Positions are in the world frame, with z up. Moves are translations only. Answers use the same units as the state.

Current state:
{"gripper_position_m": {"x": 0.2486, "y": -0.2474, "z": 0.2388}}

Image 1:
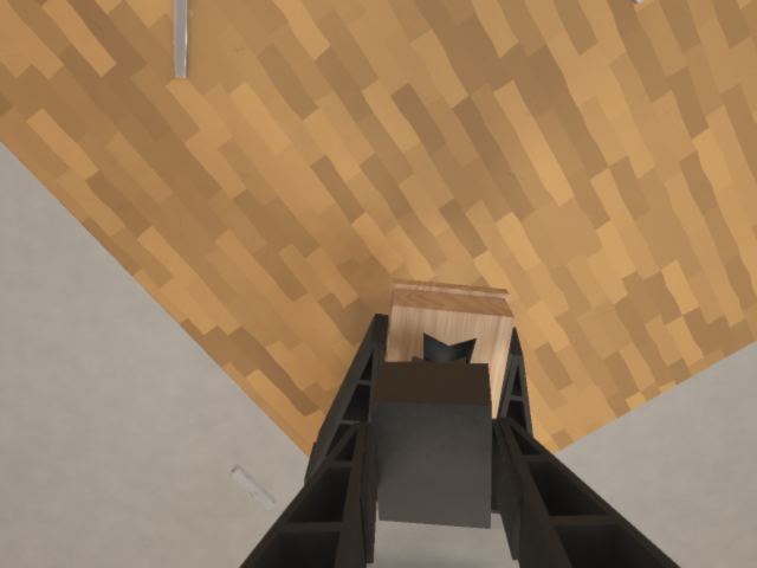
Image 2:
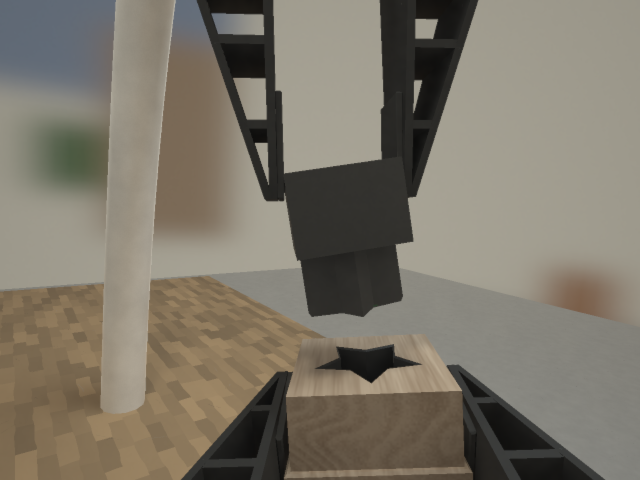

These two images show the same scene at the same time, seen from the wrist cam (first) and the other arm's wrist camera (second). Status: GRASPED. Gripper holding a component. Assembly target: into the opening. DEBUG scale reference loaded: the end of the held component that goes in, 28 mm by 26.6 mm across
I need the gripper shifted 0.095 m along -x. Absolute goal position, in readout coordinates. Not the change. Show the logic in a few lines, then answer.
Now at {"x": 0.2486, "y": -0.2474, "z": 0.2388}
Move by {"x": -0.0950, "y": 0.0000, "z": 0.0000}
x: 0.2486 - 0.0950 = 0.1536
y: -0.2474 + 0.0000 = -0.2474
z: 0.2388 + 0.0000 = 0.2388
So: {"x": 0.1536, "y": -0.2474, "z": 0.2388}
